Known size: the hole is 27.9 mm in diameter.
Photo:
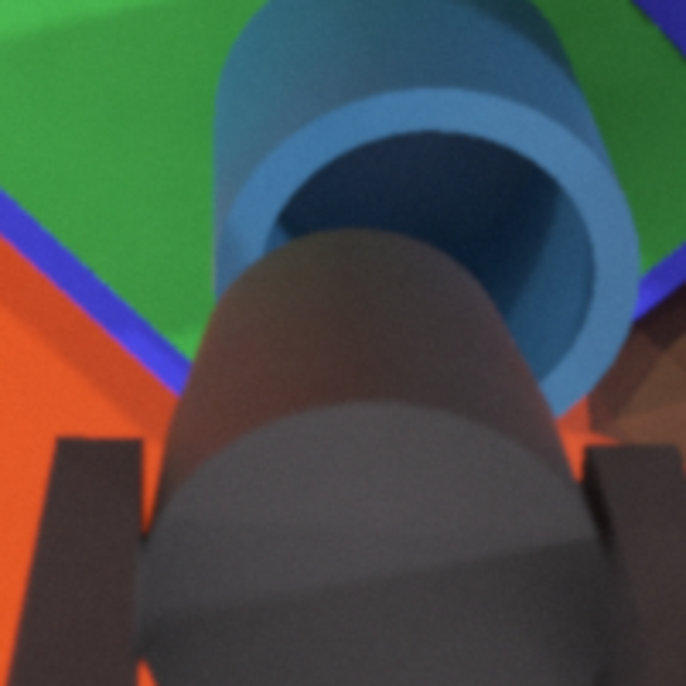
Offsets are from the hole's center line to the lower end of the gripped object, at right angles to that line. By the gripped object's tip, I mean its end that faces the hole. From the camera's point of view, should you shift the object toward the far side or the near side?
The far side
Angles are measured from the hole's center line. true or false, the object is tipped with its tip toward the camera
false
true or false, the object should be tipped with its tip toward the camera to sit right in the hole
true
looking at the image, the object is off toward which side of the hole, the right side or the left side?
the left side
